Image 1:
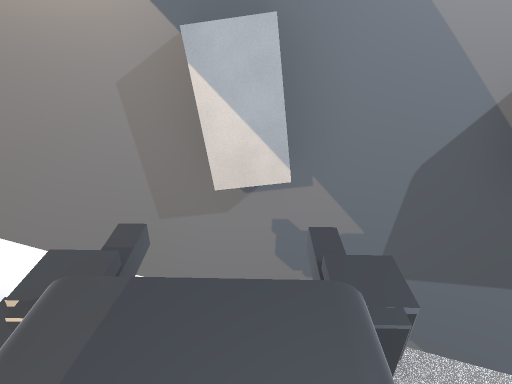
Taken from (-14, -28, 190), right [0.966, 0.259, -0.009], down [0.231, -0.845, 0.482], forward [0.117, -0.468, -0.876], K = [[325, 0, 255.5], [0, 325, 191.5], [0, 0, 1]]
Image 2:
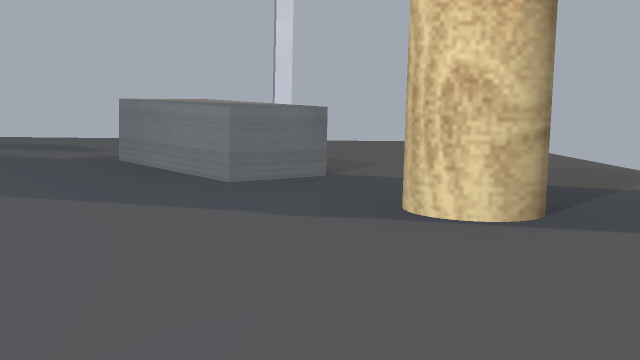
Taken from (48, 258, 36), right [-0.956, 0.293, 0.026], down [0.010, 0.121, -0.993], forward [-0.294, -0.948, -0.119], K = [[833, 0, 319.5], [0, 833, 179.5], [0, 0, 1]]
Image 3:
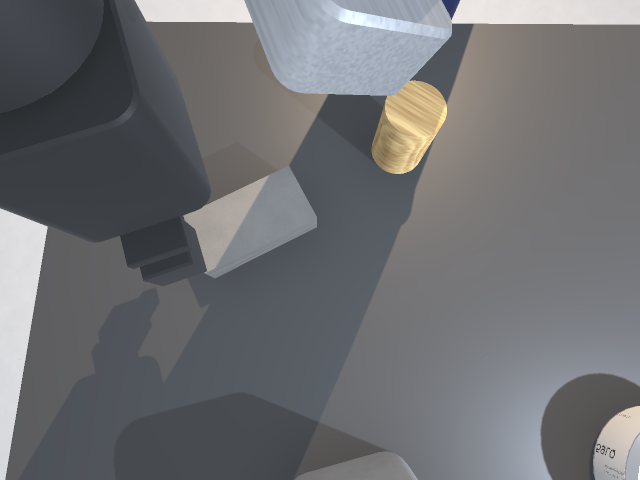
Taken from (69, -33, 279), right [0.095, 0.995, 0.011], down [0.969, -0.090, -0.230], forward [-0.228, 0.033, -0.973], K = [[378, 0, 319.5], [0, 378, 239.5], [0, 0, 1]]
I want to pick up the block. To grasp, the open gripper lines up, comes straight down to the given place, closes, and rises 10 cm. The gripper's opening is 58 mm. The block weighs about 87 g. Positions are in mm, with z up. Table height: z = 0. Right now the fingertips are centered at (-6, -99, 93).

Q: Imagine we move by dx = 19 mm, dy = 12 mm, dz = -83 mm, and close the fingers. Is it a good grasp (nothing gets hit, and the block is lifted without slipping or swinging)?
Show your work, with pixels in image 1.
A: Open fingertips: (226, 139) and (326, 140)
Their height above the table: 10 mm
Way in: a finger hits the block at (207, 156).
Answer: No
